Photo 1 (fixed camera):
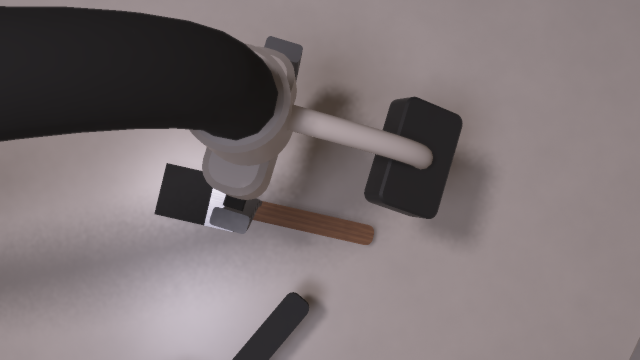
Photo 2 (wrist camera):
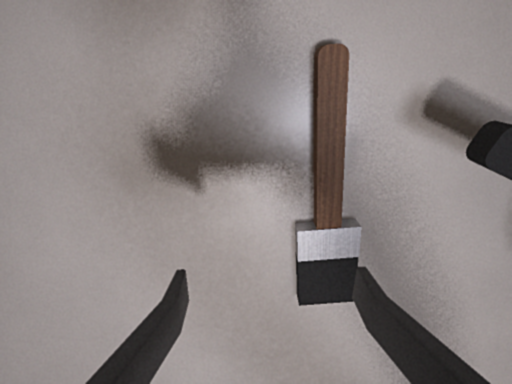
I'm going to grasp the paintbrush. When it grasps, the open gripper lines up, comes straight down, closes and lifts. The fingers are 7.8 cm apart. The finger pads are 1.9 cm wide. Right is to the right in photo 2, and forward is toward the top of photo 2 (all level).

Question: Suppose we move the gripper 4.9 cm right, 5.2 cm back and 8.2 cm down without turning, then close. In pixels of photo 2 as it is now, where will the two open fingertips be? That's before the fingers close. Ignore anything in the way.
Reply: (275, 265) and (373, 264)

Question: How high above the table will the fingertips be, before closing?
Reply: 0.6 cm

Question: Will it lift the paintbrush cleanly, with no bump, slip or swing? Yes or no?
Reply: Yes

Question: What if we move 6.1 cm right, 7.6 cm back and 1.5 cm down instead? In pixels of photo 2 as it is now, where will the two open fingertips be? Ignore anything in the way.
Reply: (303, 364) and (427, 361)

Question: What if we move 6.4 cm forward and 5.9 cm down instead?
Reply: (196, 122) and (335, 121)

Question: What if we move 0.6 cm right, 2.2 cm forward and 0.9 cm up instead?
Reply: (193, 259) and (382, 256)
